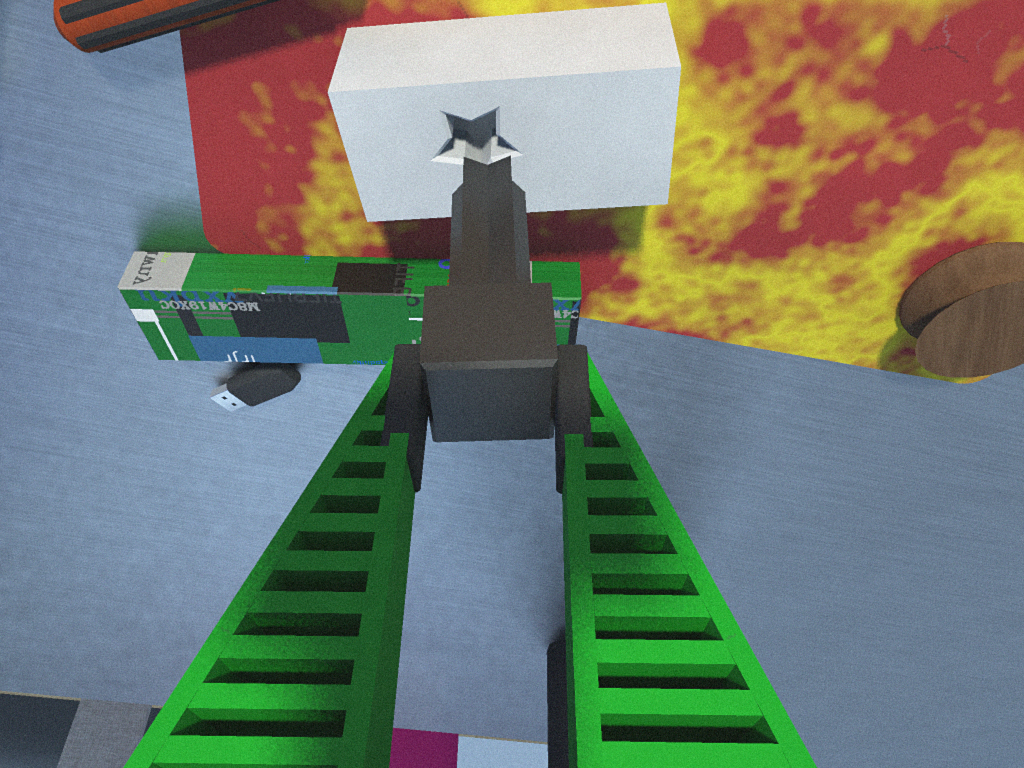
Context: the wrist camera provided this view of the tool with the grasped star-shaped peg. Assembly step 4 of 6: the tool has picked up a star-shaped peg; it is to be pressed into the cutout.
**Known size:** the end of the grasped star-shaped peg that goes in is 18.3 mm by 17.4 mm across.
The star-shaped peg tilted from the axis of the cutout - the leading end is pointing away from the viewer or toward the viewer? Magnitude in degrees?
Away, 1°
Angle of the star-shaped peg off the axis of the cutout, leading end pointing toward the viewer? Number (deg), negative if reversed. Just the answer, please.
-1
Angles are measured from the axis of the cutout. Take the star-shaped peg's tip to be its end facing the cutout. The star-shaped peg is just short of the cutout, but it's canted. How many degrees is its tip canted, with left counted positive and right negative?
+2°
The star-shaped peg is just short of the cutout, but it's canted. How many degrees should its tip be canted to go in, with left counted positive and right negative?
-2°
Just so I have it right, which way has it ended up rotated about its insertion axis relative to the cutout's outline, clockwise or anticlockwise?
Clockwise
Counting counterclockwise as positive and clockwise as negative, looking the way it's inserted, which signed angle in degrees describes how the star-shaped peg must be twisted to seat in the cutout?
4°
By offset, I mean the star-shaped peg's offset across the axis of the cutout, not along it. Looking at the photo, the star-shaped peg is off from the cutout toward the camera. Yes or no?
No
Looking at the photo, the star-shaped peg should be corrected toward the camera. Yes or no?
Yes
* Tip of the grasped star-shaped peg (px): [488, 183]
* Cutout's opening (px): [474, 144]
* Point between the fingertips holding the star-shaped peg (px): [491, 364]
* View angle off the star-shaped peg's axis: 36°
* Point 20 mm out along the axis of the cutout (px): [470, 195]
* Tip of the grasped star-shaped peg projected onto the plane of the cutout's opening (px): [489, 159]
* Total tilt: 3°
